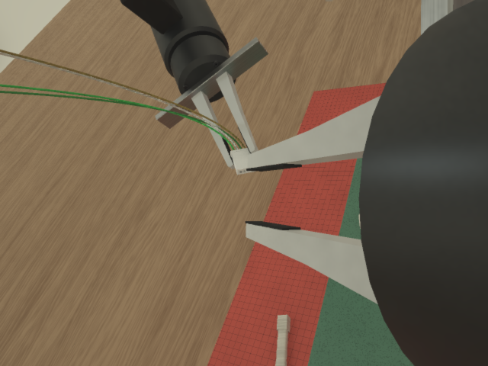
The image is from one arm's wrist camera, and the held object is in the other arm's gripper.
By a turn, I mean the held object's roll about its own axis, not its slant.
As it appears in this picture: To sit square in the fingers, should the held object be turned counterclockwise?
Yes
